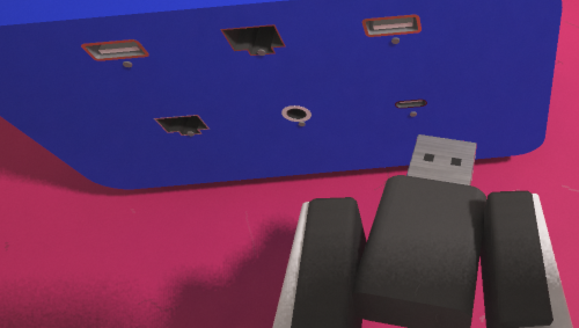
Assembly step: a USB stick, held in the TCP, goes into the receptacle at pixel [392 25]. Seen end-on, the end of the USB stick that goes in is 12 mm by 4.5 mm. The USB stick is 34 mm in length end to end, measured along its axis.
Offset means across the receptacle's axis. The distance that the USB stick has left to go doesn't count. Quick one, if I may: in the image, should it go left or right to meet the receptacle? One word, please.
left
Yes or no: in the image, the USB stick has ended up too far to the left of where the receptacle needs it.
No
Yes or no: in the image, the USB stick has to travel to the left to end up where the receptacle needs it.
Yes
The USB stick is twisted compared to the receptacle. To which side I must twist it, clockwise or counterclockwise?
Counterclockwise
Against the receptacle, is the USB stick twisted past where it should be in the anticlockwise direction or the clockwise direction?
clockwise
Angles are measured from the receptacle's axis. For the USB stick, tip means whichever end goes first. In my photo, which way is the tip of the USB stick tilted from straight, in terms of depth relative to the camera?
Away from the camera
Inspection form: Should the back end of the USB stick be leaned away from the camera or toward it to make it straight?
The back end should be leaned 11° away from the camera.
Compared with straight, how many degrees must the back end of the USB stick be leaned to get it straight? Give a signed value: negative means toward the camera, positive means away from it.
+11°
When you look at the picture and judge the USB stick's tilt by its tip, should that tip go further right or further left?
The tip should go further left.
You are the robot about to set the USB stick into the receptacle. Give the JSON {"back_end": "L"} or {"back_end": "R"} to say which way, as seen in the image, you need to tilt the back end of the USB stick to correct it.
{"back_end": "R"}
